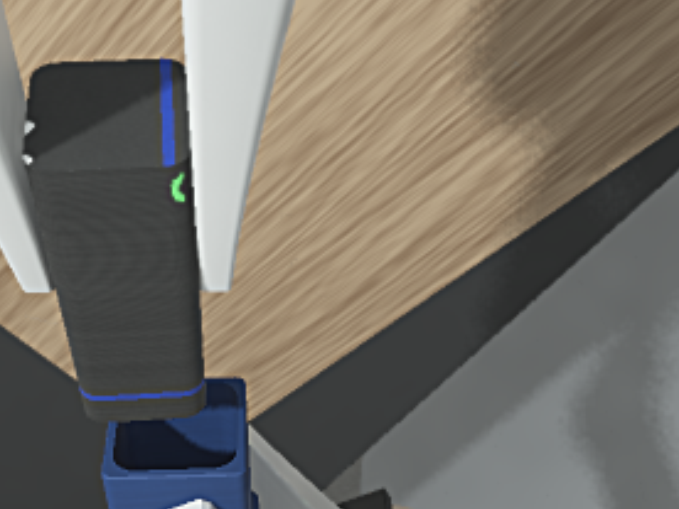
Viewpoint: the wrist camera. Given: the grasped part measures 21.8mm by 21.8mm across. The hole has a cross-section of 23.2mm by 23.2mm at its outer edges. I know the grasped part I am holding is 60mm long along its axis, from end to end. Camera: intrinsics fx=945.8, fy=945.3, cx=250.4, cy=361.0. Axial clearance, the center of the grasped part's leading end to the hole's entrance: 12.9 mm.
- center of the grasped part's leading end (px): [144, 370]
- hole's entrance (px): [176, 424]
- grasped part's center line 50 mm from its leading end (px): [116, 168]
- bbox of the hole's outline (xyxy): [110, 381, 237, 471]
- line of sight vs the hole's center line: 45°
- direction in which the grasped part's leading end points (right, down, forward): [-0.01, 0.58, 0.81]
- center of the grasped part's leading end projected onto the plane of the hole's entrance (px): [152, 419]
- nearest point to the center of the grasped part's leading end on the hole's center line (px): [170, 374]
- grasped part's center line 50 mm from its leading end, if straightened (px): [107, 122]

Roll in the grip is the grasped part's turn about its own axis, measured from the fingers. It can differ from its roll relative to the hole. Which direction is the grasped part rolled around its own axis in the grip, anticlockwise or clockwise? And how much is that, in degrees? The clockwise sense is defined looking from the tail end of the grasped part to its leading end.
anticlockwise, 3°

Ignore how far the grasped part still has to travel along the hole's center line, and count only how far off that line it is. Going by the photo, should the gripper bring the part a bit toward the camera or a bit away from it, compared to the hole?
A bit toward the camera, 2 mm.

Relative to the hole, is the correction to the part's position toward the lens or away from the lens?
Toward the lens

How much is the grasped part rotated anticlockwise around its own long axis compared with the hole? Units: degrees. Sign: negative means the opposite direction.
4

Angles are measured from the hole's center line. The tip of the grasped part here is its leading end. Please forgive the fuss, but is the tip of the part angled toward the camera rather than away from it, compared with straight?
No

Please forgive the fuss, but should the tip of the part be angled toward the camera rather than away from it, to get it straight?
Yes

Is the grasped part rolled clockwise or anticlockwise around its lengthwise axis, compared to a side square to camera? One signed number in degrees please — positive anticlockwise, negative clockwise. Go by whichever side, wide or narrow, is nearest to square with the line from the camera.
-6
